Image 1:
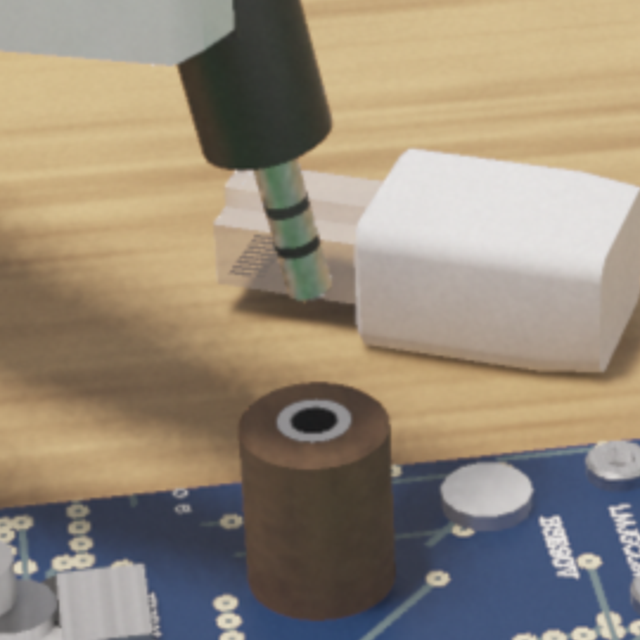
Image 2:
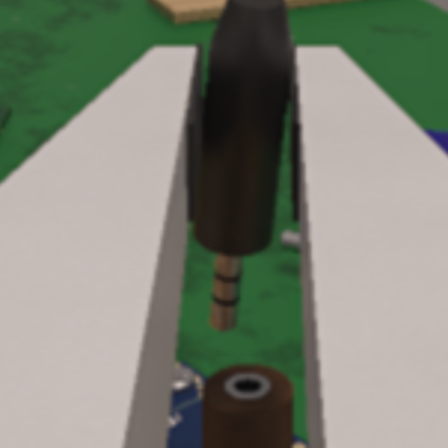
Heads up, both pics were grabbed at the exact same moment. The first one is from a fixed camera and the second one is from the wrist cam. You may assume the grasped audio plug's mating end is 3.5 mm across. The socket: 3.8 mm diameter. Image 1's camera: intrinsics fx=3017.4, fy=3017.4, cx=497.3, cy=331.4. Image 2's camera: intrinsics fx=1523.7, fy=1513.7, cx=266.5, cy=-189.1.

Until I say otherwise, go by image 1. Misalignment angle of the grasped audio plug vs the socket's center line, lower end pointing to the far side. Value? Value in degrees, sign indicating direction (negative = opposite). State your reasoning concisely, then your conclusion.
If it were straight, the grasped audio plug would be seen about 58° from end-on
It's seen about 60° from end-on
Its back end leans 60 - 58 = 2° to the far side, so its lower end points to the near side
=> -2
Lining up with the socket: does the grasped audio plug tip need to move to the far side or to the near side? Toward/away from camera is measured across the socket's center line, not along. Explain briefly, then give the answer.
Image 1: lower end at (311, 292), socket at (314, 421)
Image 2: lower end at (223, 325), socket at (247, 386)
Let g be the gap along the axis, d the offset away from image 1's camera, and s the offset to the right in image 1
s ≈ 0.3 mm
In image 1 it looks 9.9 mm out along the axis: 0.83 g + 0.56 d = 9.9
In image 2 it looks 7.3 mm out along the axis: 0.86 g - 0.29 d + 0.42 s = 7.3
Solving: g = 9.5 mm, d = 3.5 mm
=> near side
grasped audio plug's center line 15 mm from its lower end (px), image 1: (264, 124)
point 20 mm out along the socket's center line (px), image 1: (302, 198)
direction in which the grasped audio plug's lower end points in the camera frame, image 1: [0.20, 0.83, 0.52]
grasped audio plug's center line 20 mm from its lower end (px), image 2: (236, 191)
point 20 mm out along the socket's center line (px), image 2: (247, 241)
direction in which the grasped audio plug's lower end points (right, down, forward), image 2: [-0.09, 0.94, 0.33]
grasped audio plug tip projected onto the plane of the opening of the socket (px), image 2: (223, 393)
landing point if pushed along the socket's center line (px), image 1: (316, 395)
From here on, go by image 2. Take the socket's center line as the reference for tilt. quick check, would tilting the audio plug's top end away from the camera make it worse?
no
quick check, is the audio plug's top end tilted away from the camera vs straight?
no
